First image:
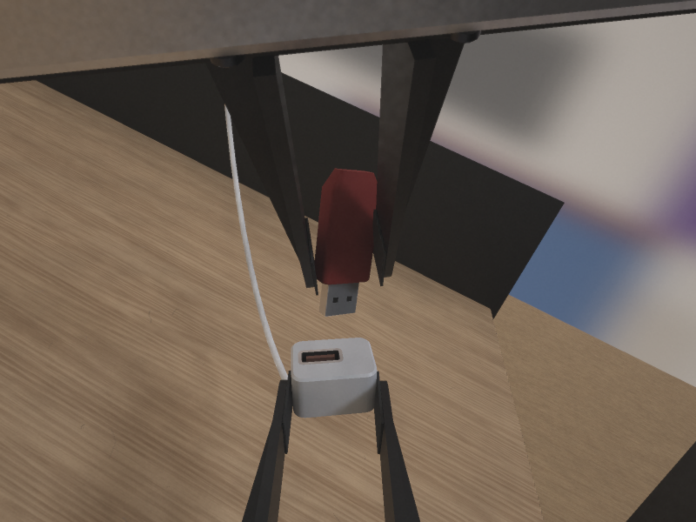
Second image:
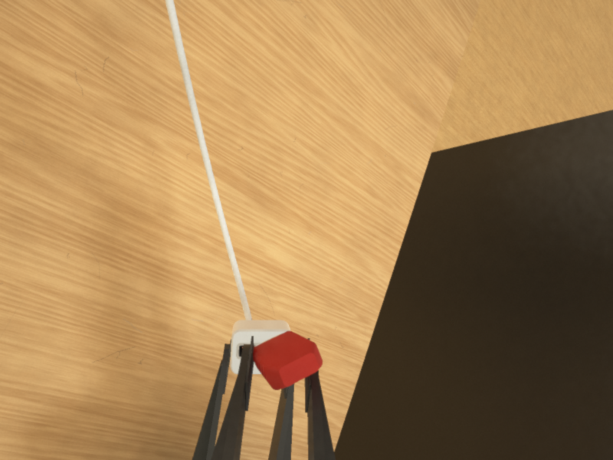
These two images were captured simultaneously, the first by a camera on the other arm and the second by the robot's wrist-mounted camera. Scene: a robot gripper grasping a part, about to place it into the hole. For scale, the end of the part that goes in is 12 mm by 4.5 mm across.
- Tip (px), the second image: (269, 344)
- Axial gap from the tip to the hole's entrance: 12.3 mm
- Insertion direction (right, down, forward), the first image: [-0.01, 0.90, 0.44]

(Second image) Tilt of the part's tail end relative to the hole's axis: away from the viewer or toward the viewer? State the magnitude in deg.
Toward, 9°

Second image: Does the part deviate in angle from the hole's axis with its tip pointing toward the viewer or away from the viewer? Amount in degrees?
Away, 9°
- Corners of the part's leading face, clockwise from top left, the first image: (318, 311), (348, 308), (355, 313), (324, 317)

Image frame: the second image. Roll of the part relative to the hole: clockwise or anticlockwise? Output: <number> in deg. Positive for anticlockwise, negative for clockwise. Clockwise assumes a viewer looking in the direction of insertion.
23

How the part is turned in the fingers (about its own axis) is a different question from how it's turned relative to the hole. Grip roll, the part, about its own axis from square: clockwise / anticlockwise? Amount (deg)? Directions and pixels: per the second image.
Anticlockwise, 25°

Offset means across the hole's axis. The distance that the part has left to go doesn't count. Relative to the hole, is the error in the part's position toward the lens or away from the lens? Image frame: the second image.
Toward the lens

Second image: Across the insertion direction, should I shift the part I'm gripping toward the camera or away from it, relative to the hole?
I should shift it away from the camera.
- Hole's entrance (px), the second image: (253, 351)
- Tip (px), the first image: (337, 312)
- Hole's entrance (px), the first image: (320, 356)
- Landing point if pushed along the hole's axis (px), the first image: (337, 342)

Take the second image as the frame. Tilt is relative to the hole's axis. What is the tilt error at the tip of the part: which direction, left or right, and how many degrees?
Left, 9°
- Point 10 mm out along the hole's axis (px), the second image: (253, 359)
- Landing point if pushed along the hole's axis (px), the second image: (267, 335)
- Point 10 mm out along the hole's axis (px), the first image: (320, 331)

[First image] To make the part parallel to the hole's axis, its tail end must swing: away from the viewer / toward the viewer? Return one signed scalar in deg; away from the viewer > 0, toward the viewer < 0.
-11

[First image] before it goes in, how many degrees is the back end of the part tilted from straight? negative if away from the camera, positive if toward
-11°
